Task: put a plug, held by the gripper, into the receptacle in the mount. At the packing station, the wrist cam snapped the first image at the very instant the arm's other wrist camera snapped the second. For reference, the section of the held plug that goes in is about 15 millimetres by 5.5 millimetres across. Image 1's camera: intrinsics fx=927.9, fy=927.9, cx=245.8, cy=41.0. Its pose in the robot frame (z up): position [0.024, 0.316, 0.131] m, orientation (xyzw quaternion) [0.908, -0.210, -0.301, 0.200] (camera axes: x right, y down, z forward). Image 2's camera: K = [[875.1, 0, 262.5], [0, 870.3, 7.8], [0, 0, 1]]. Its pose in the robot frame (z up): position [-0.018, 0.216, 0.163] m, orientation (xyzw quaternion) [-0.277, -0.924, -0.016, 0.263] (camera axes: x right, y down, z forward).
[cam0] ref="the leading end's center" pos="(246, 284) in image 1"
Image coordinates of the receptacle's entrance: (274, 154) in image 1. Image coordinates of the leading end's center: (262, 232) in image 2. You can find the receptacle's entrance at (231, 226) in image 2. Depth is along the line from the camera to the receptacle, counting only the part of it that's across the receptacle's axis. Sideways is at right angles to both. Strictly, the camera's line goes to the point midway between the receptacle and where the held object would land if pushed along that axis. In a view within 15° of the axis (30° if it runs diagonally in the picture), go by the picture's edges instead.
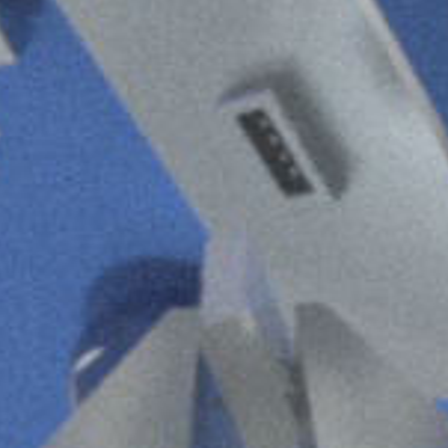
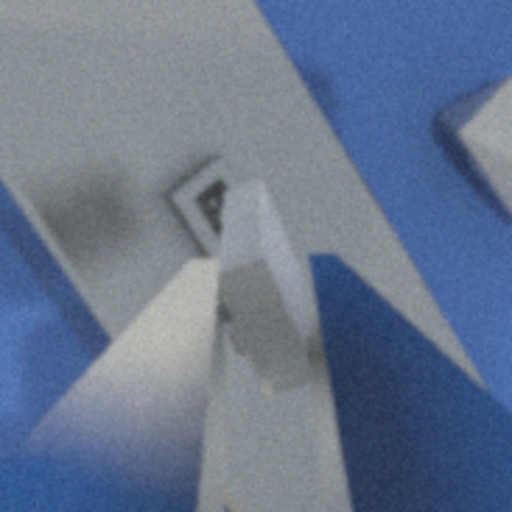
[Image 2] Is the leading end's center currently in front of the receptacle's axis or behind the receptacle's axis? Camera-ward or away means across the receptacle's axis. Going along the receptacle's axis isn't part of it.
in front
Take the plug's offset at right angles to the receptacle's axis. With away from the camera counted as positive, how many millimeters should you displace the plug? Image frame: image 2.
7.2 mm
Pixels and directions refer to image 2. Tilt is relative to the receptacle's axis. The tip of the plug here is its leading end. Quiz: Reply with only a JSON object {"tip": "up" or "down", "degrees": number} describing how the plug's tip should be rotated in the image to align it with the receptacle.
{"tip": "down", "degrees": 27}
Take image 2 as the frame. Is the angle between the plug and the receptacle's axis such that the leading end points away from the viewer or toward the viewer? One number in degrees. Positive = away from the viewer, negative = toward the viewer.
+23
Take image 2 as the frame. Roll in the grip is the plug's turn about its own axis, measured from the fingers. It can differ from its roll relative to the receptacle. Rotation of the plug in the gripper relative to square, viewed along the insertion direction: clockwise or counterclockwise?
Counterclockwise
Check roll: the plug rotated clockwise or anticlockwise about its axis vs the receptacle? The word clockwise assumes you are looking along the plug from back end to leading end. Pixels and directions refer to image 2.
clockwise
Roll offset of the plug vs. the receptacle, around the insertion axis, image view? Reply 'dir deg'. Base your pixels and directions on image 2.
cw 8
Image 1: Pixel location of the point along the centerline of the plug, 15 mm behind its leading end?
(249, 349)
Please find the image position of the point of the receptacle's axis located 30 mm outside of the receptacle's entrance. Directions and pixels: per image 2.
(338, 249)
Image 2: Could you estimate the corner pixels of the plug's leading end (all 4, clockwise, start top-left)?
(222, 191), (261, 177), (301, 272), (264, 285)
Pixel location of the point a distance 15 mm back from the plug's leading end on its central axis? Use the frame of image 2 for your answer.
(265, 293)
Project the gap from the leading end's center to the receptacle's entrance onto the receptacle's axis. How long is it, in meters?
0.0223 m
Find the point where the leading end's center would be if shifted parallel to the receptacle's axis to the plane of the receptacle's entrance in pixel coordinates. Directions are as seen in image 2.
(191, 217)
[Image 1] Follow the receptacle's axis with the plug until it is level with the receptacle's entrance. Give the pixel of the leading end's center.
(318, 178)
